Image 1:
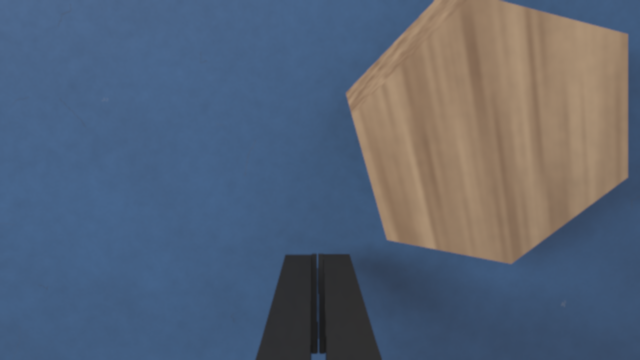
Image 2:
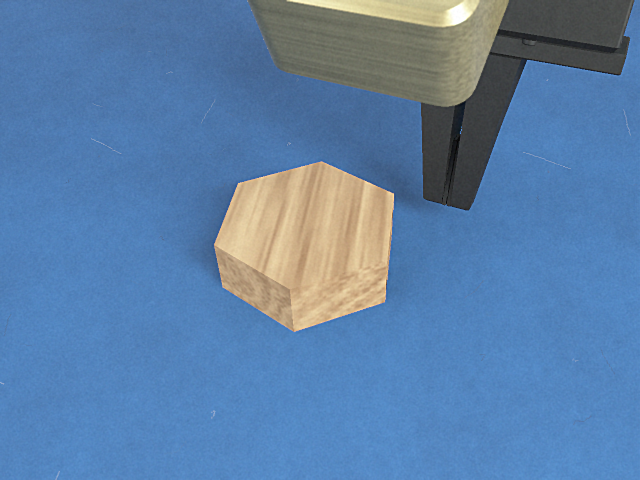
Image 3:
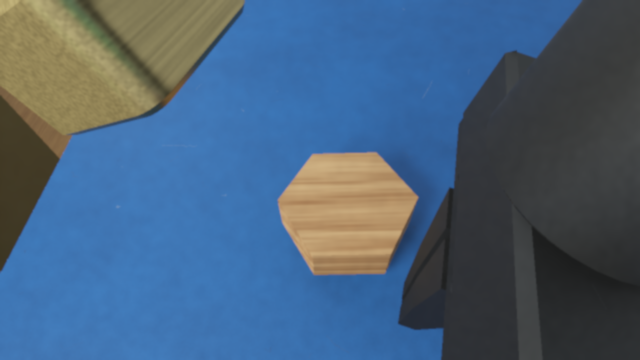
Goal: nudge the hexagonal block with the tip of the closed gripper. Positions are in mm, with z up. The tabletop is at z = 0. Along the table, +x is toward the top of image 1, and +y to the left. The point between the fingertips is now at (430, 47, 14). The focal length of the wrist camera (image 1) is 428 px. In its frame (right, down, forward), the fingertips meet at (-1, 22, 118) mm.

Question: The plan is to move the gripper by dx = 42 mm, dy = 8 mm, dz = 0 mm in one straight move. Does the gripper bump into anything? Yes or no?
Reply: No
